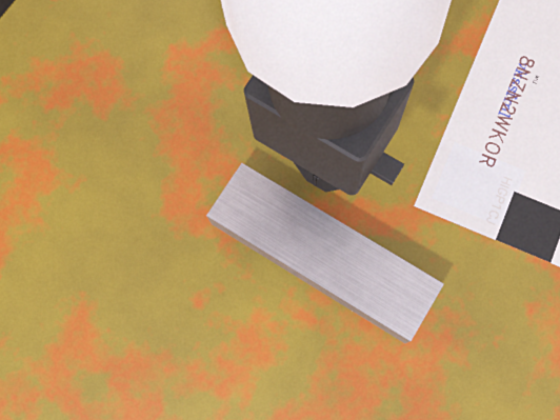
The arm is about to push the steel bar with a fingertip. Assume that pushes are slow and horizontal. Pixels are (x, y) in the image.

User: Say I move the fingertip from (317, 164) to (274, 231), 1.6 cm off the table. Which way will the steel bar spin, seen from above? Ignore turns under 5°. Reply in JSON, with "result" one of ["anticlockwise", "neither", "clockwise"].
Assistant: {"result": "anticlockwise"}
